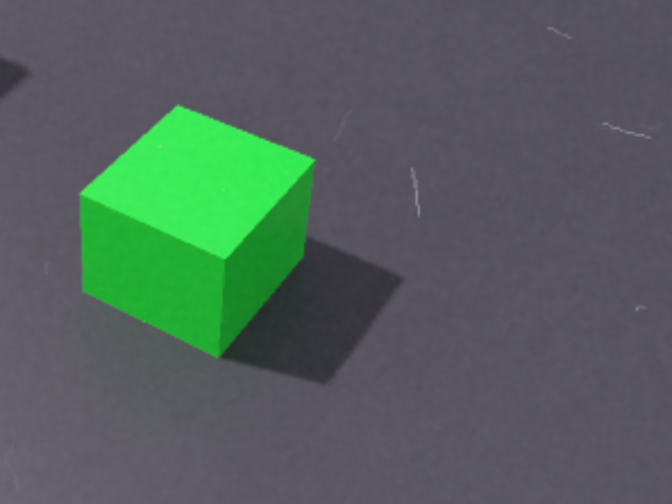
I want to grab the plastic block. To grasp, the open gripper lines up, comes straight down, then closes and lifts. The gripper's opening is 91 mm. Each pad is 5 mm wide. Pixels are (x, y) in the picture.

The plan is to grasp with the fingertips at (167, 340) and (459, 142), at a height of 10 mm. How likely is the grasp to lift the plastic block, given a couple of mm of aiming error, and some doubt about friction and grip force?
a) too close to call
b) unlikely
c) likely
b
